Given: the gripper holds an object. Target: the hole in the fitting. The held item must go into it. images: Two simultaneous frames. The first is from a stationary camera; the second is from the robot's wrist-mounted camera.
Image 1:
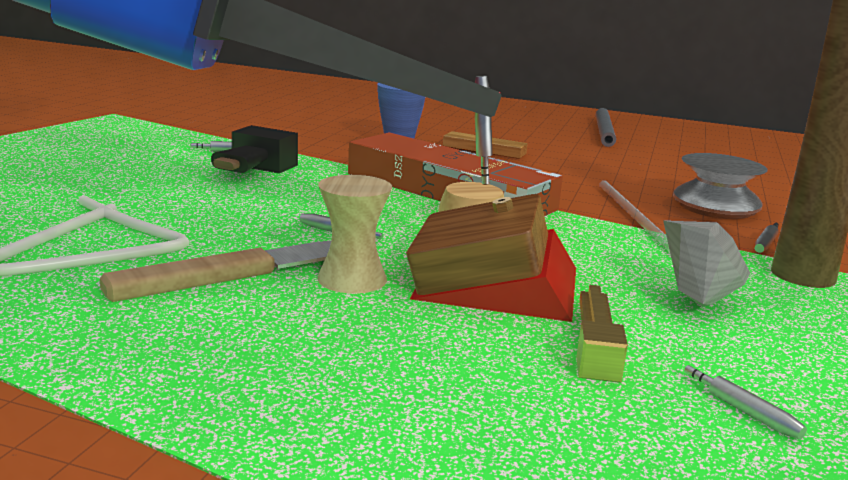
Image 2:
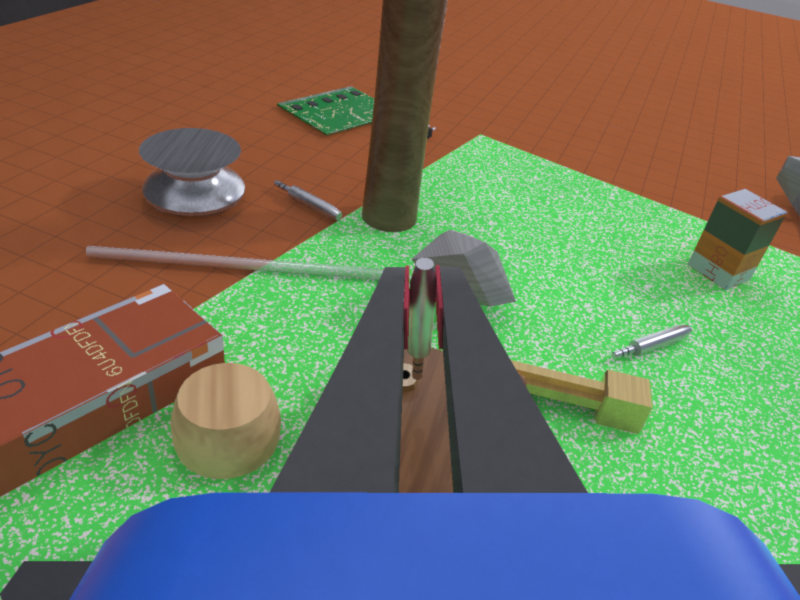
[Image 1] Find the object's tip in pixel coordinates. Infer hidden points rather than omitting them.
[485, 184]
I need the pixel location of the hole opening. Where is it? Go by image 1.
[501, 200]
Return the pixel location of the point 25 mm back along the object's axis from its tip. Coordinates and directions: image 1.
[483, 131]
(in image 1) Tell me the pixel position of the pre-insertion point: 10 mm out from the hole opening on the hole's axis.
[496, 180]
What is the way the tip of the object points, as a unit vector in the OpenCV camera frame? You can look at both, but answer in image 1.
[0.06, 0.96, 0.28]
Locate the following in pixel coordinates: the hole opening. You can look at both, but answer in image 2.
[405, 374]
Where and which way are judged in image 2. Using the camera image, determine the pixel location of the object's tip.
[417, 376]
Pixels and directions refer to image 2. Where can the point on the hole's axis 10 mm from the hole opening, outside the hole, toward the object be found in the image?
[405, 360]
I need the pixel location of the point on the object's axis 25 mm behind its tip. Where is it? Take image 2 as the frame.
[420, 325]
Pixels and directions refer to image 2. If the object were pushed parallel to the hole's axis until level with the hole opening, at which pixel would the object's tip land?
[416, 391]
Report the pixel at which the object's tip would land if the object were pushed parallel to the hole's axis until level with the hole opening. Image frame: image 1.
[490, 205]
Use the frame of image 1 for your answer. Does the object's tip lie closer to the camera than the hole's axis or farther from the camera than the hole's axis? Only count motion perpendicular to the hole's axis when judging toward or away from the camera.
closer
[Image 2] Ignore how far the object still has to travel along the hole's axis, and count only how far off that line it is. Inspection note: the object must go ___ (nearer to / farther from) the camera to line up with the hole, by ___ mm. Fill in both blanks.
Farther from, 5.9 mm
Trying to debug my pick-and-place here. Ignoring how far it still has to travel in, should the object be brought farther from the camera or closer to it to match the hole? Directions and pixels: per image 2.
Farther
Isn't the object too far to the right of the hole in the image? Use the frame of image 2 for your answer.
Yes
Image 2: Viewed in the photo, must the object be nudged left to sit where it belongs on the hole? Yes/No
Yes
